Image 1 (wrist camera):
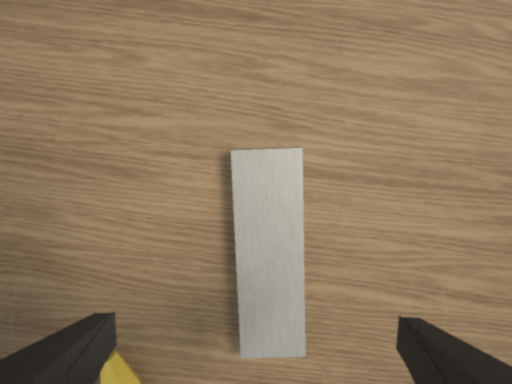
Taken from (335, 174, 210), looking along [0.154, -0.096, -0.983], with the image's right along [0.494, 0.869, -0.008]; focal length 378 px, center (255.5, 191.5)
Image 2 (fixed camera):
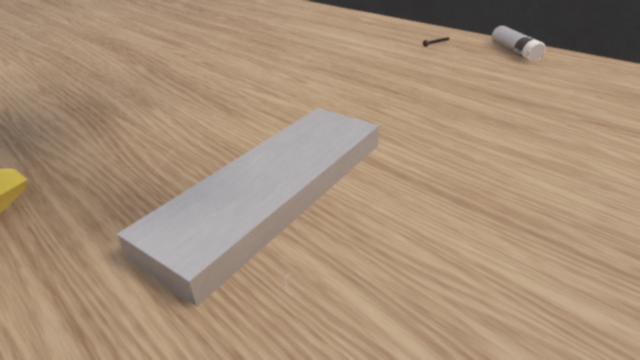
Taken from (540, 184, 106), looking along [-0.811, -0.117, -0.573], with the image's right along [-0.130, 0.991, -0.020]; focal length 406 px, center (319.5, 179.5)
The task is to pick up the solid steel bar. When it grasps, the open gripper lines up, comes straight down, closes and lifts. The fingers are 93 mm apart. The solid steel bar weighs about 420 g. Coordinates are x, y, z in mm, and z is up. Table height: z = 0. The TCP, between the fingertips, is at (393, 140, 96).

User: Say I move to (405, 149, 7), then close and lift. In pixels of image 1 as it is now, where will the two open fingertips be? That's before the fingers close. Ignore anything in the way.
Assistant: (198, 254) and (364, 257)

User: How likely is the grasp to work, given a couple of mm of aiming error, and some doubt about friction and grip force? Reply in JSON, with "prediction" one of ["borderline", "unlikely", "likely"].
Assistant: {"prediction": "likely"}
